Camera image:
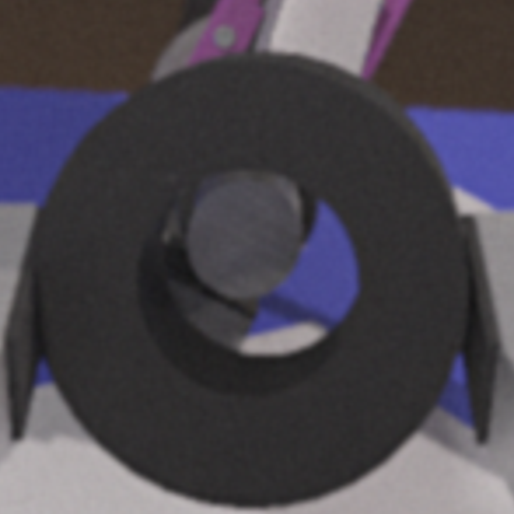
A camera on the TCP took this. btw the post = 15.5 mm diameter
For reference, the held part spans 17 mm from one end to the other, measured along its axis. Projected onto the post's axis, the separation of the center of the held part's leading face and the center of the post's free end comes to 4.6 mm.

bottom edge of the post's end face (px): (245, 298)
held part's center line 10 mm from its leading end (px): (253, 269)
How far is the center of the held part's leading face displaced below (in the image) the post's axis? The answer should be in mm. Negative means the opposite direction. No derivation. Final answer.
+0.6
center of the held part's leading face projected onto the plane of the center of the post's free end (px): (263, 243)
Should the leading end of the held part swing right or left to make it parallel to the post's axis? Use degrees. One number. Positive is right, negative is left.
-7
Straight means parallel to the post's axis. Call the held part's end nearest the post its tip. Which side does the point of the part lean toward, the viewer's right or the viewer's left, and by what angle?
The viewer's right, 7°
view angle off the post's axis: 12 degrees
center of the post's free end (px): (245, 239)
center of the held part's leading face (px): (263, 251)
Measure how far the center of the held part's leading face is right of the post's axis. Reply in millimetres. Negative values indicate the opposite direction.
+2.4
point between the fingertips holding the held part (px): (255, 257)
